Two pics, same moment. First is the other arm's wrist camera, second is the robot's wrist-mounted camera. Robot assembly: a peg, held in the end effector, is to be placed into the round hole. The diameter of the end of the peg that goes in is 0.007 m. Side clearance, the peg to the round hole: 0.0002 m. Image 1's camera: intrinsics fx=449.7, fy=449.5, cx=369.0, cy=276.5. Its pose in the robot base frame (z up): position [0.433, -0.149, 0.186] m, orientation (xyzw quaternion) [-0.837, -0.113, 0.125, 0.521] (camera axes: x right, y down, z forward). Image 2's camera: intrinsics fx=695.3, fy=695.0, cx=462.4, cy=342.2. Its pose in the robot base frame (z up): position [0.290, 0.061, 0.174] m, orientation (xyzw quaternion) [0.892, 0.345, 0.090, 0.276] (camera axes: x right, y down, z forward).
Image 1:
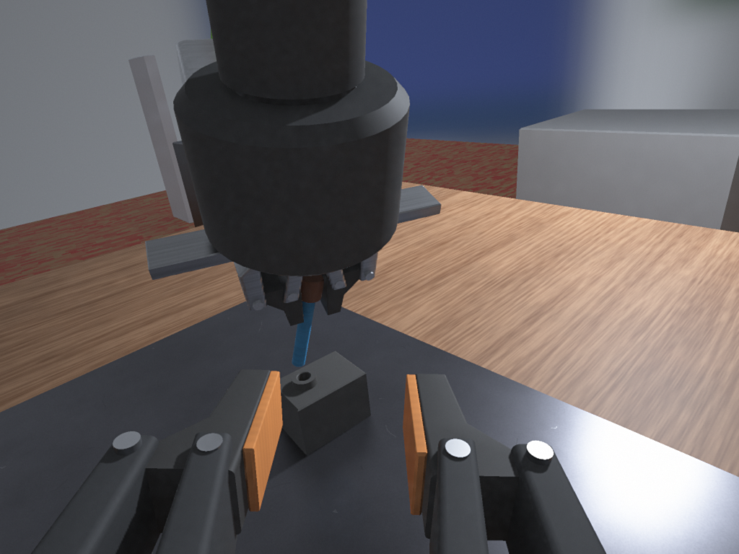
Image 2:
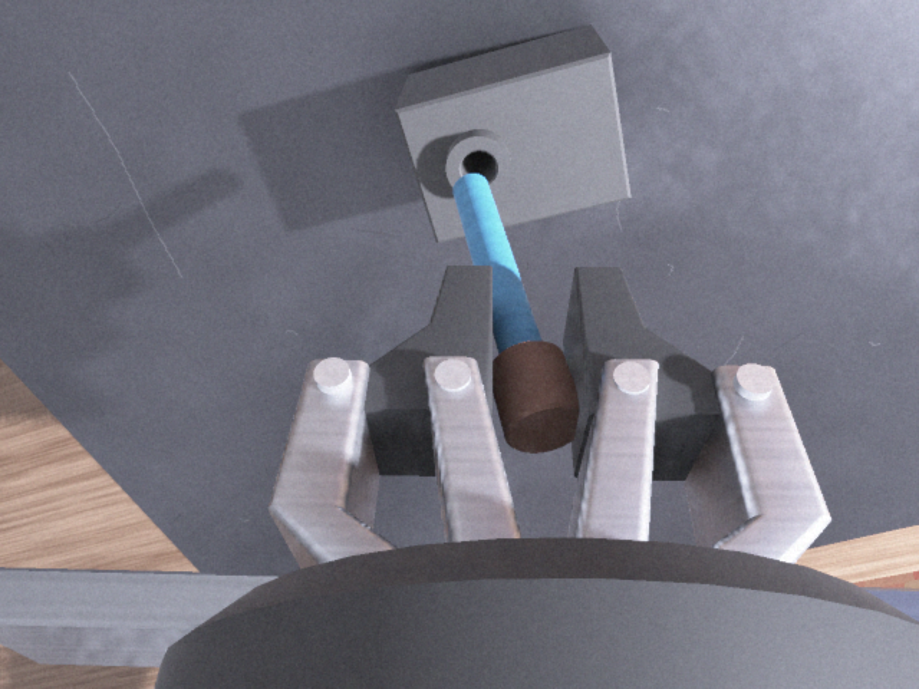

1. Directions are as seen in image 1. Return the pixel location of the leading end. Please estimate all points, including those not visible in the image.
[298, 362]

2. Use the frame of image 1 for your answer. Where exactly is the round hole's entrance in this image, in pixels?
[303, 376]

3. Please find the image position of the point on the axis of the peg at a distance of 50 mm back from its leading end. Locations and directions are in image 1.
[310, 287]

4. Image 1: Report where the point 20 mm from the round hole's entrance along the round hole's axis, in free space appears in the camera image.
[297, 345]

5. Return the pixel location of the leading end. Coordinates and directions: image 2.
[470, 188]

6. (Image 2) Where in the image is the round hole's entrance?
[478, 168]

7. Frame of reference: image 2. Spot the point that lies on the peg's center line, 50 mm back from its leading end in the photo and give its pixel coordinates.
[534, 391]

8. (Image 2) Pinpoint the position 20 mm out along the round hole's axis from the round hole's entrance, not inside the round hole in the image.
[477, 207]

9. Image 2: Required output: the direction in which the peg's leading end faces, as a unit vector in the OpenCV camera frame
[-0.18, -0.74, 0.65]

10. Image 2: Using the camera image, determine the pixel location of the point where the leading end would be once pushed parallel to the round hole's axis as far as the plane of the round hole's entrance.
[471, 170]

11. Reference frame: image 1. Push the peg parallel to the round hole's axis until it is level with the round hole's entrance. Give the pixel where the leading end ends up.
[301, 377]

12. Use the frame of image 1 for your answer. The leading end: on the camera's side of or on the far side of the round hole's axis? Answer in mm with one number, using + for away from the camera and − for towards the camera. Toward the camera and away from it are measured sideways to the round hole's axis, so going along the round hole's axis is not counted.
-0.6

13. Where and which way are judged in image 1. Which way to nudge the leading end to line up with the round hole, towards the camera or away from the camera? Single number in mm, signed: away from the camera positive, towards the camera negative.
0.6

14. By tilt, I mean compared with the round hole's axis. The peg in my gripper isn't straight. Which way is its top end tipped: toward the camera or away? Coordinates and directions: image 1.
Toward the camera.

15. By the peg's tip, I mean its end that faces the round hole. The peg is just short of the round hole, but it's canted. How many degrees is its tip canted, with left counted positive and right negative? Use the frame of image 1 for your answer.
+14°

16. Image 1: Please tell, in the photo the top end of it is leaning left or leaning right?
right
